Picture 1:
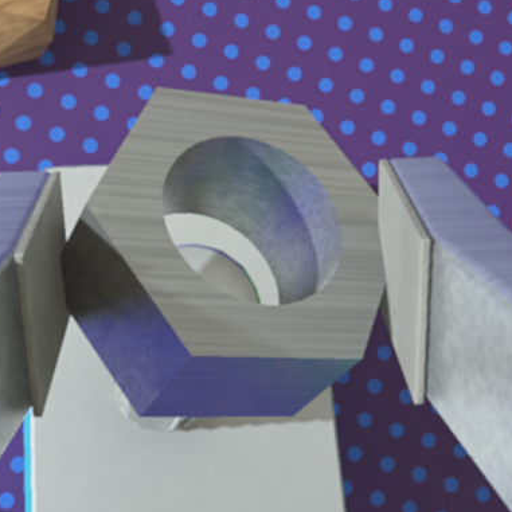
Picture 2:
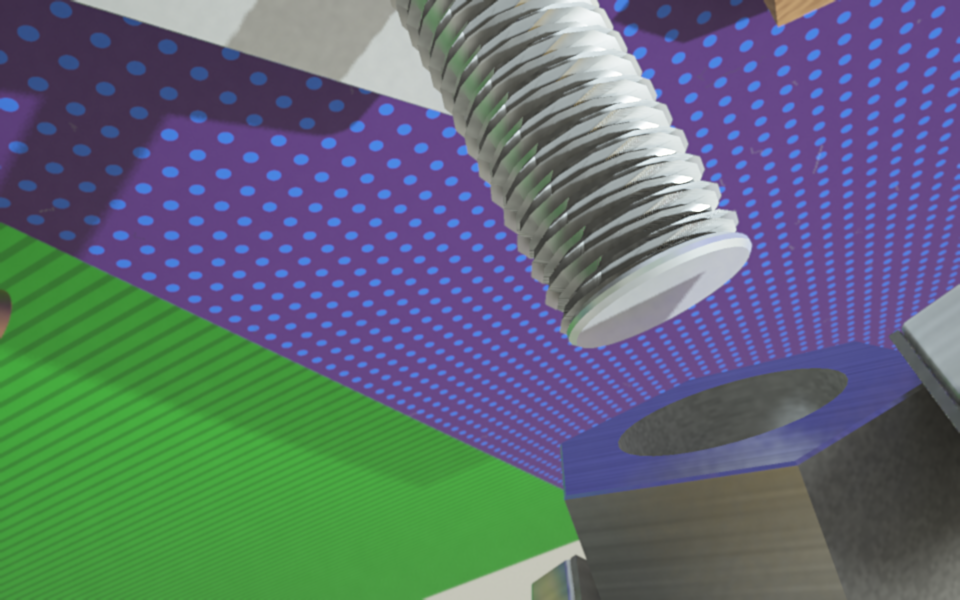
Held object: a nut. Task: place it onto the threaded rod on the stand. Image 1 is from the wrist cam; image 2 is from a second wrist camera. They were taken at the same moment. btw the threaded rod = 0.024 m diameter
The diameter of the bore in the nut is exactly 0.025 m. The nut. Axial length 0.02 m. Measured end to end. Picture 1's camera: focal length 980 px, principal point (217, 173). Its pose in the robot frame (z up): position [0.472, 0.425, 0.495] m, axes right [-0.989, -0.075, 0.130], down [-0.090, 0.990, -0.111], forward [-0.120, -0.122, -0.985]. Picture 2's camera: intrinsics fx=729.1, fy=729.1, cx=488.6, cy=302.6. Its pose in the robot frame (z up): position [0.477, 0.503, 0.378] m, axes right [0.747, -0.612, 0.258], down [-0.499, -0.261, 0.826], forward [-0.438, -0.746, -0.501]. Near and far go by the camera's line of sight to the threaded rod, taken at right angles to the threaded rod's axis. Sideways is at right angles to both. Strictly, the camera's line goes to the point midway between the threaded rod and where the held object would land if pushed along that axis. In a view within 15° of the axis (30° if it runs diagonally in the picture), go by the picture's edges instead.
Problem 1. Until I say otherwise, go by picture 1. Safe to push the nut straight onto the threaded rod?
Not yet. Tilt the nut's back end 15° left and 14° toward the bottom of the picture, pivoting on its leading end. Shift the nut 0.9 mm toward the bottom of the picture. Then push it straight on.
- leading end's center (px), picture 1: (199, 287)
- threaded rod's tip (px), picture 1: (190, 313)
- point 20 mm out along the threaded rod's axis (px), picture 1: (203, 284)
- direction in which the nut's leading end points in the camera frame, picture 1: [-0.36, 0.54, 0.76]
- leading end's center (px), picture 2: (727, 409)
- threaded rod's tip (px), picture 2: (662, 300)
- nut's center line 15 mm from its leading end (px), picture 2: (774, 537)
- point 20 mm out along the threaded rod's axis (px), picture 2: (755, 461)
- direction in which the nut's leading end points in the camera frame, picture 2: [-0.35, -0.94, -0.01]
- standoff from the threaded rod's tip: 13.9 mm
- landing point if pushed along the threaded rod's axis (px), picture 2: (664, 301)
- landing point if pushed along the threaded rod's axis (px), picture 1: (191, 308)
